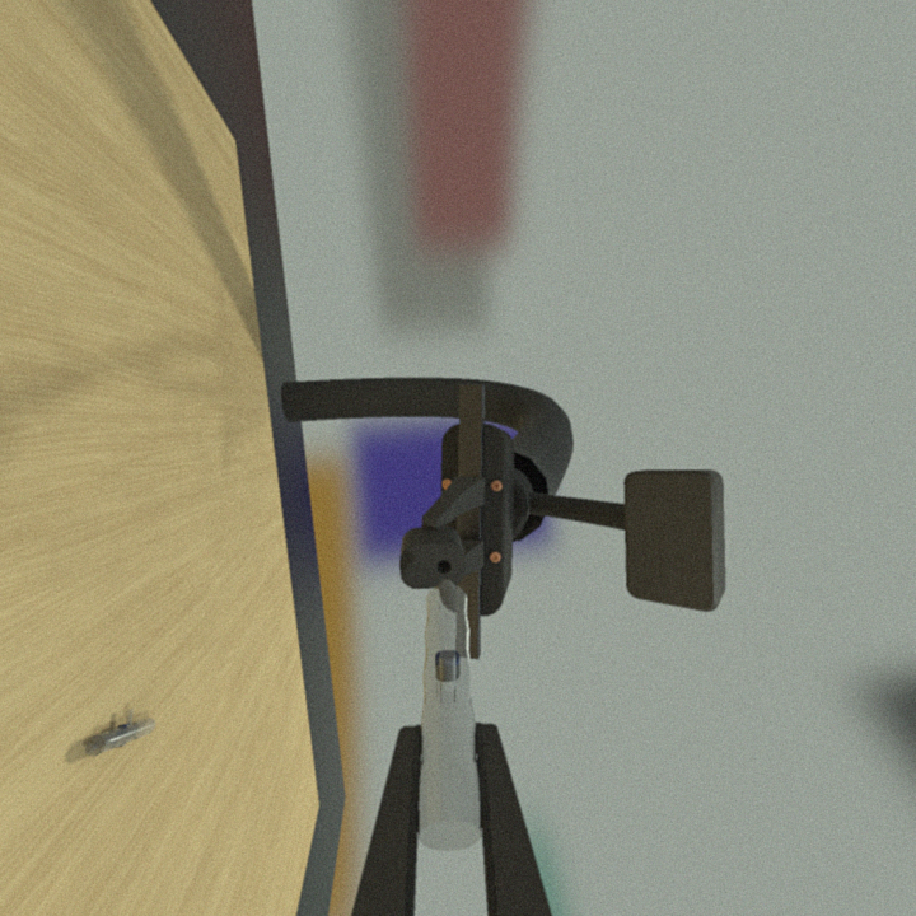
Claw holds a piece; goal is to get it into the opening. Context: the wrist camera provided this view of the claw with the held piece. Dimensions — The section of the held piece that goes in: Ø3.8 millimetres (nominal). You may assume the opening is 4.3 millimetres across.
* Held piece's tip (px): (446, 584)
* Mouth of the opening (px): (443, 567)
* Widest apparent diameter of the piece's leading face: 14 px
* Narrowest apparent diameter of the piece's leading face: 10 px
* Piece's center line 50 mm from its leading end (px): (449, 806)
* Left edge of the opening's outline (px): (436, 568)
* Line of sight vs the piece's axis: 44 deg
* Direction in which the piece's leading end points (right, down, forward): [-0.04, -0.44, 0.90]
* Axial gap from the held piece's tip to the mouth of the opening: 11.0 mm
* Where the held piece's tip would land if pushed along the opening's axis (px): (443, 567)
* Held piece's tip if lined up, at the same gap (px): (446, 583)

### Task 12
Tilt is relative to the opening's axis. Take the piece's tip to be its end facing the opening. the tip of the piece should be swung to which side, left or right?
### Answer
left

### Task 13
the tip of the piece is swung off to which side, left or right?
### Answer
right

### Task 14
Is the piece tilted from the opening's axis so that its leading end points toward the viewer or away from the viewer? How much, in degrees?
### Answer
Toward, 17 deg

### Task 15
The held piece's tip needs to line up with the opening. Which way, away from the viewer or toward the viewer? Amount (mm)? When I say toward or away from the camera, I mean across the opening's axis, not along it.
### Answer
Toward, 0.3 mm
